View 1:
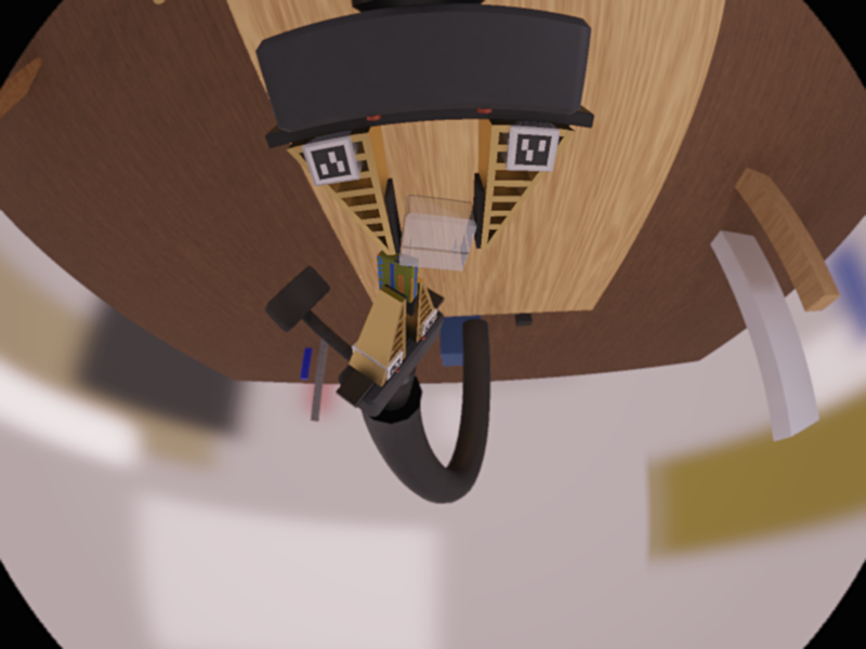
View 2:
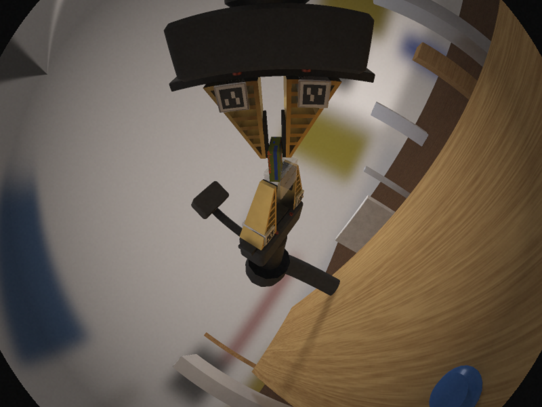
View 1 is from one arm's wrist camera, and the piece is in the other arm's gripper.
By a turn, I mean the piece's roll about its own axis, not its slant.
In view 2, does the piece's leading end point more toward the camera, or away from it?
away
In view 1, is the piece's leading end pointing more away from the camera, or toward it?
toward
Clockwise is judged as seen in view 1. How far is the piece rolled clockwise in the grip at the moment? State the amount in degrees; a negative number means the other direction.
-7
